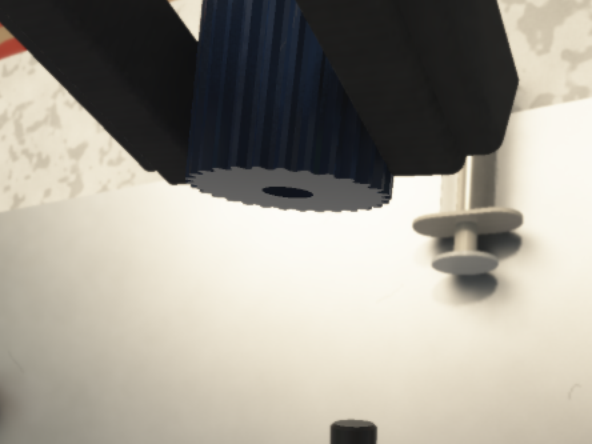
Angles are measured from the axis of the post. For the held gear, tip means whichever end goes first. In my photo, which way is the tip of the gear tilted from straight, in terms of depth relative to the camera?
Toward the camera

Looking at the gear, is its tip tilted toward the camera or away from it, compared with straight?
toward

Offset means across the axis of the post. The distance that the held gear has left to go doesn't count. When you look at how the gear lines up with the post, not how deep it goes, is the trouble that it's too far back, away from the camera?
Yes

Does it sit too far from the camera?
Yes.

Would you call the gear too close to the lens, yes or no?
No

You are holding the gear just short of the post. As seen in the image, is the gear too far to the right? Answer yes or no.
No

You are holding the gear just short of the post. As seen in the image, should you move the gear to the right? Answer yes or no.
Yes

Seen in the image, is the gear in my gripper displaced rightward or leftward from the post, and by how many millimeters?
Leftward, 9.4 mm

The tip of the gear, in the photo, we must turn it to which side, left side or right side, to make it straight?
right

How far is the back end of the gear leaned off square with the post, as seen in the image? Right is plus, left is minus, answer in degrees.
5°

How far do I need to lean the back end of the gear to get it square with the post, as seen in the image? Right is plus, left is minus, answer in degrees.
-5°
